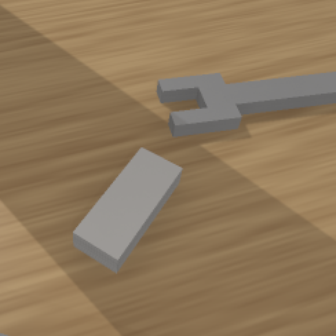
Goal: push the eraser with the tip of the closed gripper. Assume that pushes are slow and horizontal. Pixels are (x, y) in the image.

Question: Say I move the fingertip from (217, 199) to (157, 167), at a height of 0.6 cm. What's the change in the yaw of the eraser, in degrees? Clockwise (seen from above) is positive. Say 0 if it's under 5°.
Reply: -26
